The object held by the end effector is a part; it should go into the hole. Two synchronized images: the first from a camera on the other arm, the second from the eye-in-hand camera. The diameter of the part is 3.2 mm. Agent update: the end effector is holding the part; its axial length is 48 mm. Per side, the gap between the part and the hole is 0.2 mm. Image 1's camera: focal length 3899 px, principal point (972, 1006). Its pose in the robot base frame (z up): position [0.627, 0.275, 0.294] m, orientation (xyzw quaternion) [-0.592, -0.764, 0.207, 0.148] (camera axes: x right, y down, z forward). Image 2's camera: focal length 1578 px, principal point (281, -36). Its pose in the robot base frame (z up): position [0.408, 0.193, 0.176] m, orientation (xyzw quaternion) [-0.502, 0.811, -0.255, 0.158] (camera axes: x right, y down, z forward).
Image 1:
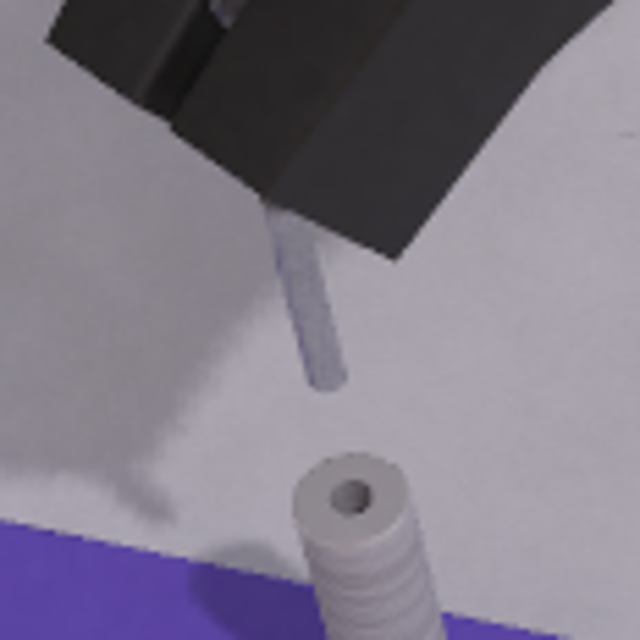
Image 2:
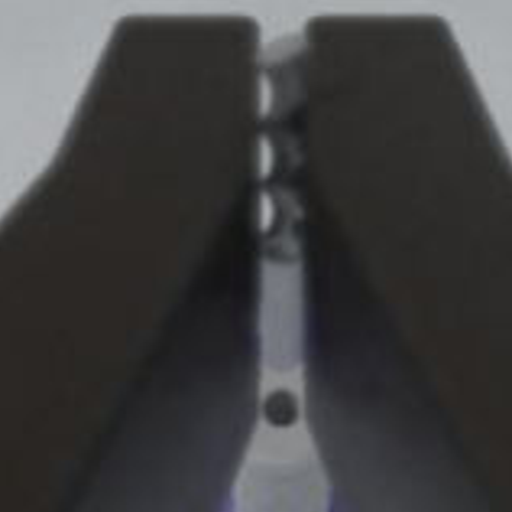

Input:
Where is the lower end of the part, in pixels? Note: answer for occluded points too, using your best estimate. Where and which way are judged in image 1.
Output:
(327, 379)
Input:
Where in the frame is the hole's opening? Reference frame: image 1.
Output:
(351, 497)
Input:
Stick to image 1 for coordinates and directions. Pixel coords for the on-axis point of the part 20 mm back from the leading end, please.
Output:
(284, 210)
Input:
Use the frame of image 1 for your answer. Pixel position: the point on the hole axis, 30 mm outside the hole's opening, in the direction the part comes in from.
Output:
(288, 258)
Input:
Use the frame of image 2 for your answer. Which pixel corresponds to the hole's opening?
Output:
(281, 408)
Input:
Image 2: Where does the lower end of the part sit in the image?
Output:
(281, 355)
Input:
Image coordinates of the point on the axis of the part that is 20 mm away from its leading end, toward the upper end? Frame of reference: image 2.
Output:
(281, 254)
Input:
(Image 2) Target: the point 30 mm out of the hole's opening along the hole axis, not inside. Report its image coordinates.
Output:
(281, 271)
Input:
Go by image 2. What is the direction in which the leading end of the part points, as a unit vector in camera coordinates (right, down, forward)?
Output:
[0.00, 0.57, 0.82]
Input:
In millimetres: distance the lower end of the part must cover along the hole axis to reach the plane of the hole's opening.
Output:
14.7 mm
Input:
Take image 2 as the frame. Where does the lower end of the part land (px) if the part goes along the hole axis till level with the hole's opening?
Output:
(281, 415)
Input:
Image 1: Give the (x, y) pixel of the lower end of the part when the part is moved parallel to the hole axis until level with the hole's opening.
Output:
(356, 492)
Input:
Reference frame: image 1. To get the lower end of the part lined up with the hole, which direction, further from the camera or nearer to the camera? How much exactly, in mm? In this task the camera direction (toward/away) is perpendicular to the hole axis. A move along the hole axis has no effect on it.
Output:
0.4 mm nearer
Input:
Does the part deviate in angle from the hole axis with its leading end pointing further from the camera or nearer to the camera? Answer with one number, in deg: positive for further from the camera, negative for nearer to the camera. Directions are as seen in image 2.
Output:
0
